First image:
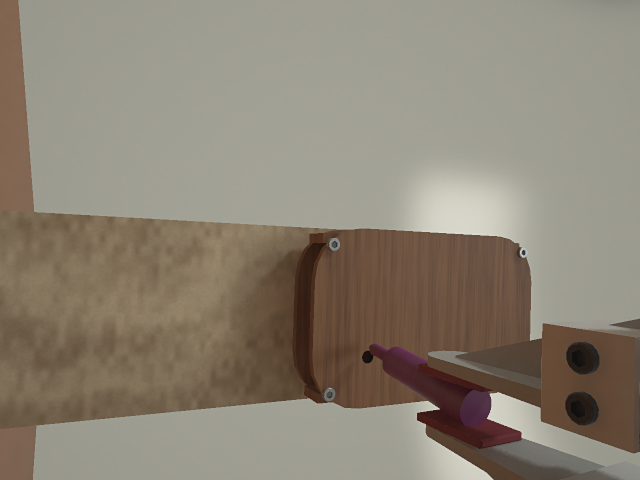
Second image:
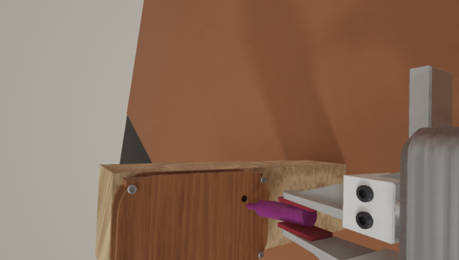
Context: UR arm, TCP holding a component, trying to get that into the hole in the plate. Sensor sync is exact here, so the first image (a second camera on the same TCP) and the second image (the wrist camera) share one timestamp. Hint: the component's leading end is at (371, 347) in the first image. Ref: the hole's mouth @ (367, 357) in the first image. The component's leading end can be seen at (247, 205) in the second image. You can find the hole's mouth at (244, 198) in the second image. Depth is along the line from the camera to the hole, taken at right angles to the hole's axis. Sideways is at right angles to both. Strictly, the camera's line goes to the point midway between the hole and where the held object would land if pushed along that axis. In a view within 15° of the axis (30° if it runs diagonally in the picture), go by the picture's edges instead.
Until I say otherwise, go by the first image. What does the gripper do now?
Swing the component's rear end 7 degrees up in the image and 3 degrees towards the camera, pivoting on its tip. Shift the component 3 mm down in the image and 2 mm away from the camera. Then push it straight in.
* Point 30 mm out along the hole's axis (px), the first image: (426, 379)
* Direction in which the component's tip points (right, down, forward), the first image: [-0.44, -0.11, 0.89]
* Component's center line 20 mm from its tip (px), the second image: (270, 209)
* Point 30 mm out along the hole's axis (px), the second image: (280, 210)
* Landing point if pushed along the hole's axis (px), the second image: (244, 204)
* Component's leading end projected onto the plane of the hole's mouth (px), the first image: (367, 345)
